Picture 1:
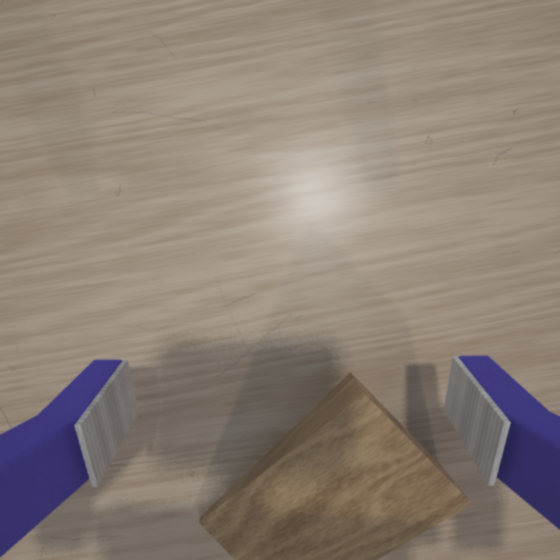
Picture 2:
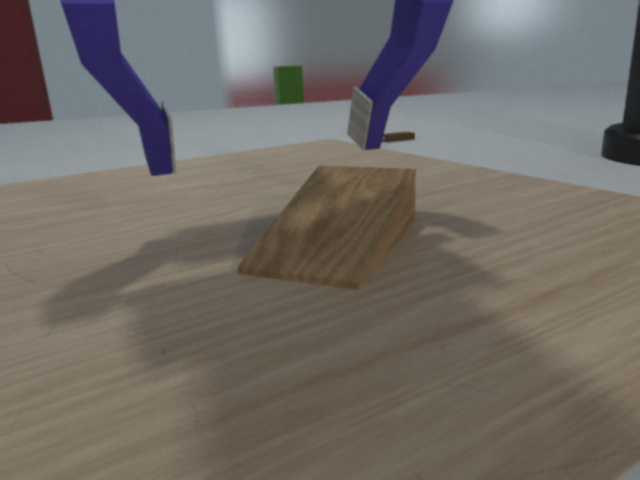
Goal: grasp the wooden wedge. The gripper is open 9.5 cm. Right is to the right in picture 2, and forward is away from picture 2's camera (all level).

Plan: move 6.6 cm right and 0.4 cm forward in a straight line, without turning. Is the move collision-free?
Yes
